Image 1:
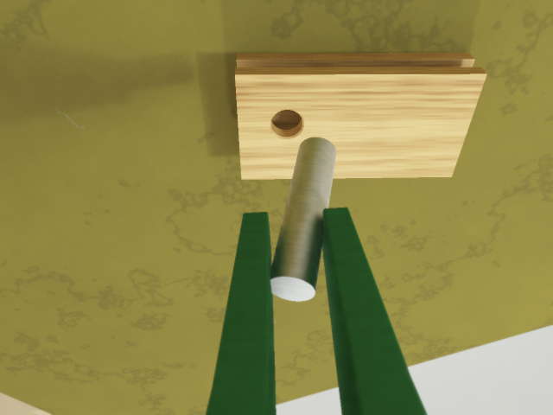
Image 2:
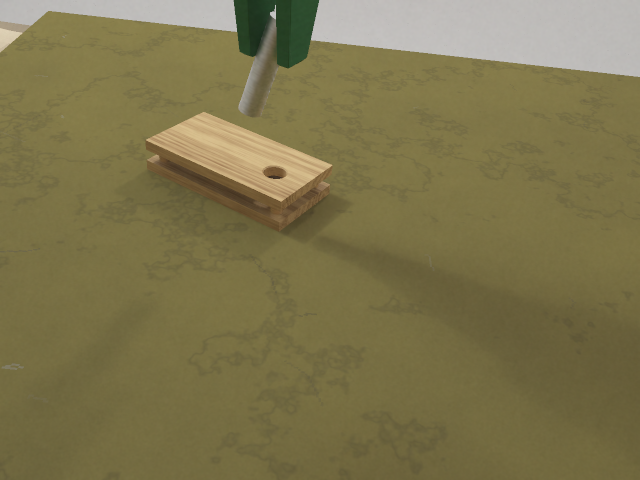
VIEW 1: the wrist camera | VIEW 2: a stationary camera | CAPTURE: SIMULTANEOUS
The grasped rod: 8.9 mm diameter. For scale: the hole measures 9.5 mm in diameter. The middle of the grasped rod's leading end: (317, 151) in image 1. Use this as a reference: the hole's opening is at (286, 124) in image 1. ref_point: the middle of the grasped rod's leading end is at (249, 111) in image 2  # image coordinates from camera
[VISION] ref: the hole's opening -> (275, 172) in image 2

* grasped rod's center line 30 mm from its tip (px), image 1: (297, 258)
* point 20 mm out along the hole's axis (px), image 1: (290, 165)
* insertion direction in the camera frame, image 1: [-0.04, -0.67, 0.74]
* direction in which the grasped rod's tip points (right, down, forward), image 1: [0.18, -0.77, 0.62]
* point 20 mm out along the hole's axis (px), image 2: (278, 127)
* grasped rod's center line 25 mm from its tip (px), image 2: (271, 49)
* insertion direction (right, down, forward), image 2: [-0.10, 0.80, 0.59]
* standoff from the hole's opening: 28.6 mm
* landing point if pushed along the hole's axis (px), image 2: (247, 177)
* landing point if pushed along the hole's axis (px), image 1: (308, 92)
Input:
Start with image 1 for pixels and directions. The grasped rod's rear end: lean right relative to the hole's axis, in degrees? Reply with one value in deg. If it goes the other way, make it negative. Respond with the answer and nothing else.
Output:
-13
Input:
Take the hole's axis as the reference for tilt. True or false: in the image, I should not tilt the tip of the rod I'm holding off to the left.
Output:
False
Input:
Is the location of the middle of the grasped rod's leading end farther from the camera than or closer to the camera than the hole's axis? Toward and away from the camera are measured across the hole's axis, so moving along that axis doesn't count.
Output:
closer
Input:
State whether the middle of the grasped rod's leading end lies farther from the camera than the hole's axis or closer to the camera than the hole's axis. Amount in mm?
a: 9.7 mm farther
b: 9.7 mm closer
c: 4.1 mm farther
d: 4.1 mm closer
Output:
b
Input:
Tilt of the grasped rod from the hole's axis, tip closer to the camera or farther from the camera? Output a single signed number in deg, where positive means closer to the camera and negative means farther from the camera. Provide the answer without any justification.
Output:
7
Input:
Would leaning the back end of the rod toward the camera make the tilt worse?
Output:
No
